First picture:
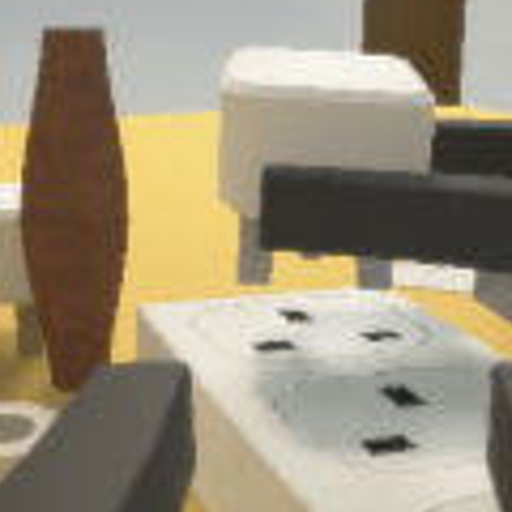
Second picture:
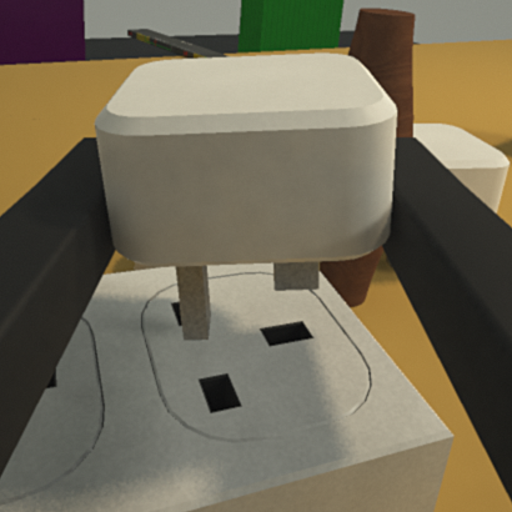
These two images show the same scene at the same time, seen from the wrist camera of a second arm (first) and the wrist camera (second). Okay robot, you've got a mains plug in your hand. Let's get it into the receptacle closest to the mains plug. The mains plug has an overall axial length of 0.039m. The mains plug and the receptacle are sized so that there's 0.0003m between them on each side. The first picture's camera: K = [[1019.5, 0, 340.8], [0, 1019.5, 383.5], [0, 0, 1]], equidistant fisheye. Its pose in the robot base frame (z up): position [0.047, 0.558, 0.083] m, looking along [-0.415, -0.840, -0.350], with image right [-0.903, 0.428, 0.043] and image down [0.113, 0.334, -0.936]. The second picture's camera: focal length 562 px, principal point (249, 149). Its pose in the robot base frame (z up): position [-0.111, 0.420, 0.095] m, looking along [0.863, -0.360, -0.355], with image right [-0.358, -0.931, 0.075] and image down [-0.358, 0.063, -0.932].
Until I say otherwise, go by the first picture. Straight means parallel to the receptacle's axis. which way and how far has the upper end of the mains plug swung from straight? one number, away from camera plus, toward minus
-7°
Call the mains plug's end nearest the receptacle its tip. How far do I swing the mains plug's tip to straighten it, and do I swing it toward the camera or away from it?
7°, toward the camera
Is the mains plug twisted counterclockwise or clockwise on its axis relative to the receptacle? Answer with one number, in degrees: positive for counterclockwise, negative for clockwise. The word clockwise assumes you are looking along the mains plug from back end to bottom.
-20
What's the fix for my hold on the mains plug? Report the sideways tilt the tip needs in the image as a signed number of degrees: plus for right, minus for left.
2°
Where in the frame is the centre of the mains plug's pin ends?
(311, 267)
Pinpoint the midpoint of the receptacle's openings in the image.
(309, 326)
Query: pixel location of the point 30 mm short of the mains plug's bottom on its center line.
(322, 115)
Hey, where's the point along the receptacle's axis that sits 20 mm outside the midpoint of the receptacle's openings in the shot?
(312, 226)
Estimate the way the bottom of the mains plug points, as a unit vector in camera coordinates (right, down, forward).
[-0.07, 0.89, 0.45]
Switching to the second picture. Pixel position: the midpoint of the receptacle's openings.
(250, 339)
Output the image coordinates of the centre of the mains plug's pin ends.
(254, 286)
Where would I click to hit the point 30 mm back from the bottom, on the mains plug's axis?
(247, 132)
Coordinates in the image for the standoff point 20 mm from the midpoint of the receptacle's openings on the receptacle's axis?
(258, 248)
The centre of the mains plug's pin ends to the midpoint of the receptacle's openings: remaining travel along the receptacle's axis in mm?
12 mm
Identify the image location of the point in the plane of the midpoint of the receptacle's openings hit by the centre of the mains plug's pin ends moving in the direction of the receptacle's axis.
(250, 340)
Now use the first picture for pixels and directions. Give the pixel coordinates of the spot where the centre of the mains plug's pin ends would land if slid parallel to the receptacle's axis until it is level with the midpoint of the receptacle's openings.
(309, 326)
